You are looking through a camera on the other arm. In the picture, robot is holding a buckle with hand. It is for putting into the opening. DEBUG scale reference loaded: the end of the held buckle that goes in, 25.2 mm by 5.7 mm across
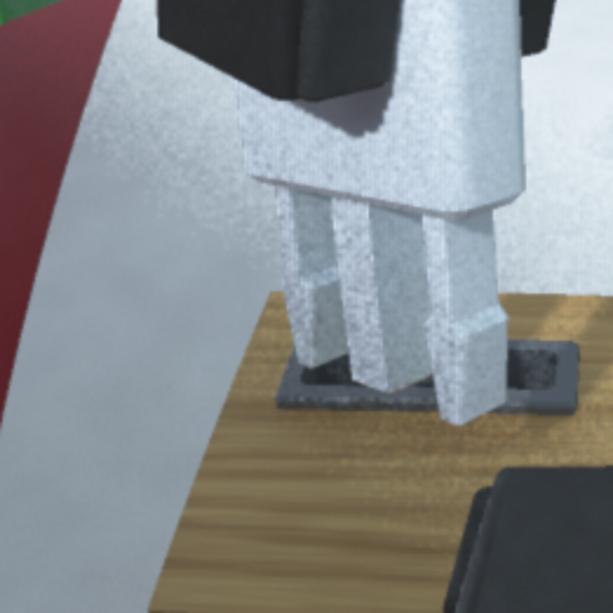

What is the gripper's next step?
Swing the buckle's rear end 14° toward the viewer, pivoting on its leading end. Turn it 39° anticlockwise, as seen from its rear end. Move the buckle 3 mm to the right and 12 mm away from the viewer. Then slide it straight in.
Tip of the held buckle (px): (395, 380)
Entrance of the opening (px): (428, 366)
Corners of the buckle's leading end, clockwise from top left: (296, 362), (342, 342), (508, 401), (459, 425)
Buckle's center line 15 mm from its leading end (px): (377, 218)
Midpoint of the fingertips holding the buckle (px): (354, 35)
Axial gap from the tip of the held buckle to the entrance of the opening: 8 mm
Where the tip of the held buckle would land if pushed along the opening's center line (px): (403, 445)
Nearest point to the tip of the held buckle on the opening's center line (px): (423, 303)
